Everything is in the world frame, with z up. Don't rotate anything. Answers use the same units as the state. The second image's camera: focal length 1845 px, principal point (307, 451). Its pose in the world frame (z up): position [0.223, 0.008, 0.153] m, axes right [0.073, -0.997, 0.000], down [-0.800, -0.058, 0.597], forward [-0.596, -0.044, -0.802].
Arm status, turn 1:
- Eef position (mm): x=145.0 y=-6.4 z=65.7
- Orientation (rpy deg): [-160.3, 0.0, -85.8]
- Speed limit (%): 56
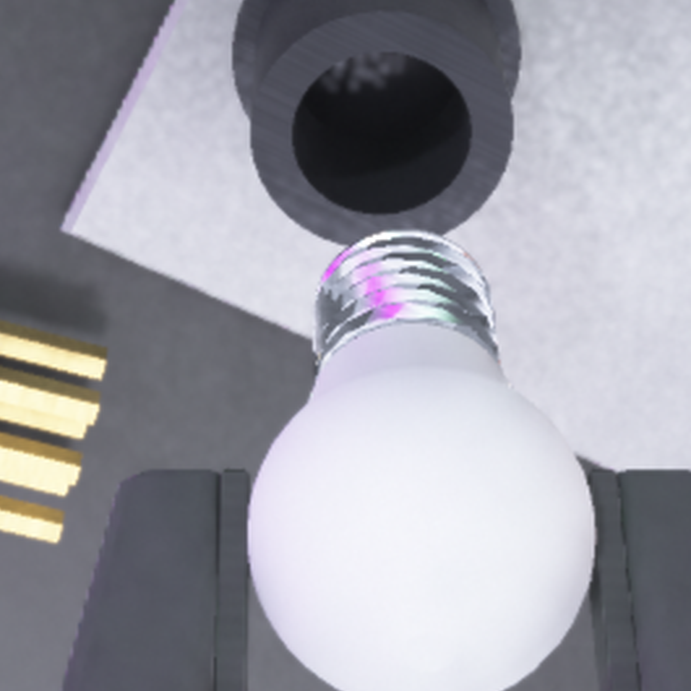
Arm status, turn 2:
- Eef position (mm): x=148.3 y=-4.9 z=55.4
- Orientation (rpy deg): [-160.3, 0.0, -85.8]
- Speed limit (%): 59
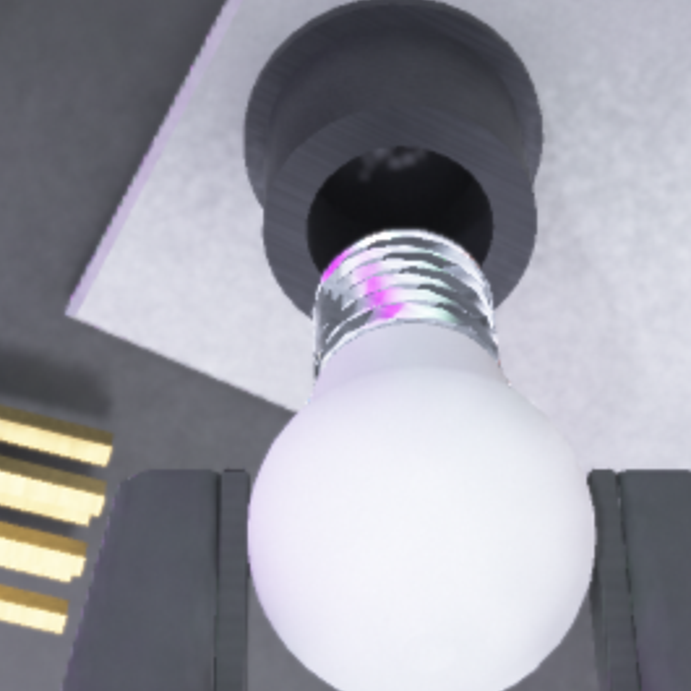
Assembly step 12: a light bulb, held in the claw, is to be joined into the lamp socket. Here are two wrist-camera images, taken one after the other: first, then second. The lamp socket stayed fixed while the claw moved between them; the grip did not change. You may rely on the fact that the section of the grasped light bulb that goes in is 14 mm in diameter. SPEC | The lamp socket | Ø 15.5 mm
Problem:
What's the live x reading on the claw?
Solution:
148.3 mm
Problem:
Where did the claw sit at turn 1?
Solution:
x=145.0 y=-6.4 z=65.7
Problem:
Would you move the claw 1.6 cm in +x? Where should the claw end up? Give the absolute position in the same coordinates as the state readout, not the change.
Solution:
x=164.3 y=-4.9 z=55.4
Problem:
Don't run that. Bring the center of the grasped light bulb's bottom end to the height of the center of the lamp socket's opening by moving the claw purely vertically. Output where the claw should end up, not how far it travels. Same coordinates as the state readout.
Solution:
x=148.3 y=-4.9 z=43.9
